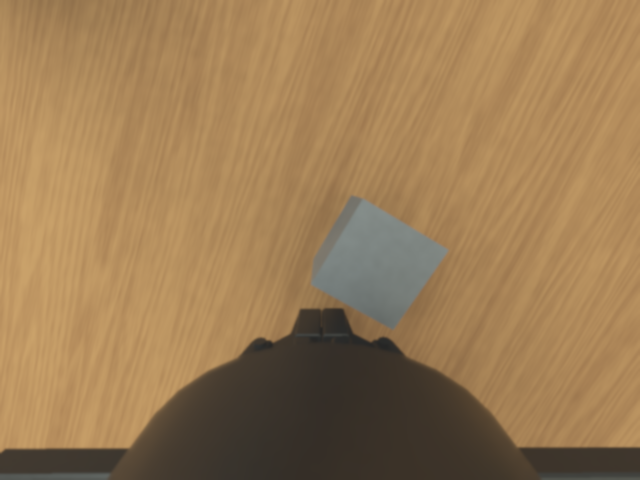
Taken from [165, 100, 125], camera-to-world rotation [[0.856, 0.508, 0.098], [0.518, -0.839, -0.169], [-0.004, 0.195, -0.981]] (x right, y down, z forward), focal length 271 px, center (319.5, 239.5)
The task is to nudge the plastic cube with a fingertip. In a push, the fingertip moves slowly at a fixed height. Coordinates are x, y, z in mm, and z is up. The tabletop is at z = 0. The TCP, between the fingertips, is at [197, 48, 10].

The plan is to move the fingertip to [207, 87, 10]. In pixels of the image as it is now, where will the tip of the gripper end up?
[387, 261]

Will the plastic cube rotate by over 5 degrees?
Yes.

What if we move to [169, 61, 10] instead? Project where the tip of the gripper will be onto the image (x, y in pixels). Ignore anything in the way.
[283, 267]

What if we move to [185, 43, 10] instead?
[294, 317]

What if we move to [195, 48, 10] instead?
[318, 319]

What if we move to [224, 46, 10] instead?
[368, 351]
